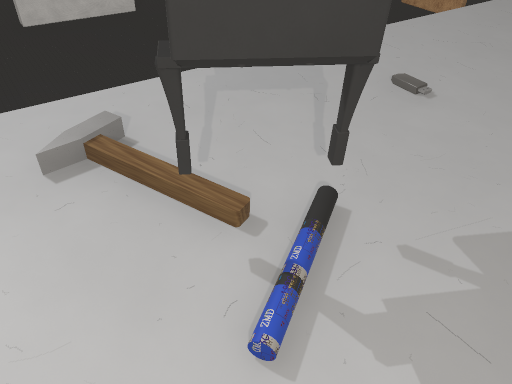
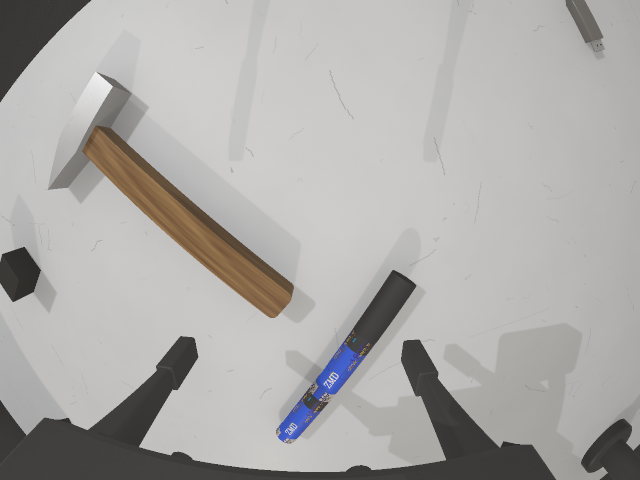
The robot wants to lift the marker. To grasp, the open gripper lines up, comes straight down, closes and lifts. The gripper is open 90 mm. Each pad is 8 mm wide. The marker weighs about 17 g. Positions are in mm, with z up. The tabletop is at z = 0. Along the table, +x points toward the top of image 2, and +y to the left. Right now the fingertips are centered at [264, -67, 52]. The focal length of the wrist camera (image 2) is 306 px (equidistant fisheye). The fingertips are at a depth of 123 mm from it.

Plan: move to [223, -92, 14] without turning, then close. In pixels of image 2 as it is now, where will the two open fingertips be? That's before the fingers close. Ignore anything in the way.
[270, 373] and [418, 370]

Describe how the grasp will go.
It slips out of the fingers as they lift.

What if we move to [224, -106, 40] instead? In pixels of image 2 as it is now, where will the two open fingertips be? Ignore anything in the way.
[289, 402] and [454, 393]

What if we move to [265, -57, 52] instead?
[176, 343] and [378, 350]

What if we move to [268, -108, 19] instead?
[292, 311] and [457, 306]

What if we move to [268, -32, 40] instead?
[144, 320] and [320, 330]
